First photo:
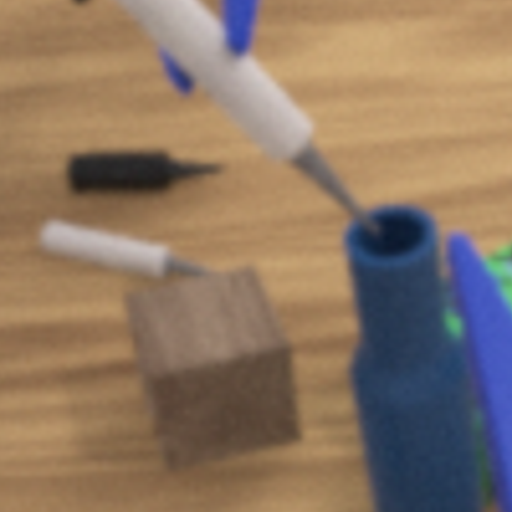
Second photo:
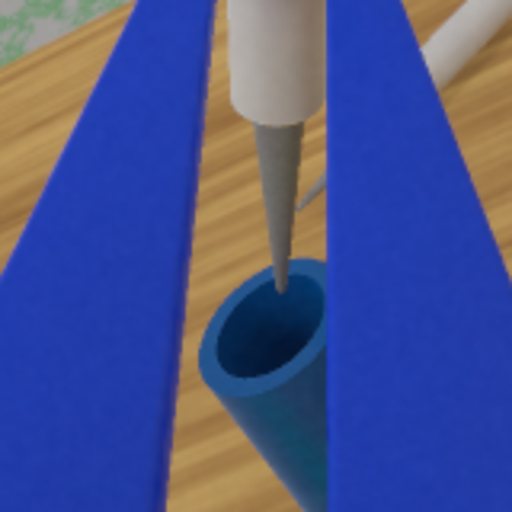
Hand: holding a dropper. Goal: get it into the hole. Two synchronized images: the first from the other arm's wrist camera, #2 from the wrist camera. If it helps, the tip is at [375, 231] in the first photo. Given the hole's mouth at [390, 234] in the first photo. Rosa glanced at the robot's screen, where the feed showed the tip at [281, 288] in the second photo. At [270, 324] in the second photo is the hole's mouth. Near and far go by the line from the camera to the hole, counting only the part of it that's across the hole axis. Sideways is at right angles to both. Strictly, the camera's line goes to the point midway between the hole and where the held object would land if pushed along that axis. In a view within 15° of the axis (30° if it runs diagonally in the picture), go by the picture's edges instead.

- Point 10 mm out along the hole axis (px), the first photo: [385, 194]
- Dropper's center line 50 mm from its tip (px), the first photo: [209, 56]
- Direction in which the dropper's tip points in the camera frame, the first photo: [0.62, 0.65, 0.44]
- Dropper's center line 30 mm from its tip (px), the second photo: [278, 71]
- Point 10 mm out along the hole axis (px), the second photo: [225, 263]
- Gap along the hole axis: 2.7 mm
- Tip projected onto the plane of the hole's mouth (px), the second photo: [293, 305]
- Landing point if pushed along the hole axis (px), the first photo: [377, 242]

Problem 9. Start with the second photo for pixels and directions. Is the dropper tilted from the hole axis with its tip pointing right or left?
Left

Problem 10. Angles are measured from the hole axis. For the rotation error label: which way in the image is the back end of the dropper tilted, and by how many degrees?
Right, 24°

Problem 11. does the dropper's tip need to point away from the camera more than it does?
no

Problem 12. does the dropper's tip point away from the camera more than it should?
yes

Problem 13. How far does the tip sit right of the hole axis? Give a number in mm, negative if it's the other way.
3.3

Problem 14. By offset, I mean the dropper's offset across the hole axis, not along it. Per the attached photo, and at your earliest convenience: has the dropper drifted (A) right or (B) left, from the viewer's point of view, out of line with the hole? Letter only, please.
A
